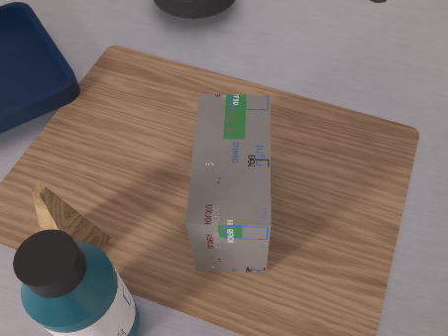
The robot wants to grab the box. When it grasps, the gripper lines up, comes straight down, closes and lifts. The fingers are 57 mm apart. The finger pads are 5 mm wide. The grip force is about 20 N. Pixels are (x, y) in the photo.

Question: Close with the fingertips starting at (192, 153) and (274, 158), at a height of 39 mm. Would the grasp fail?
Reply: No.
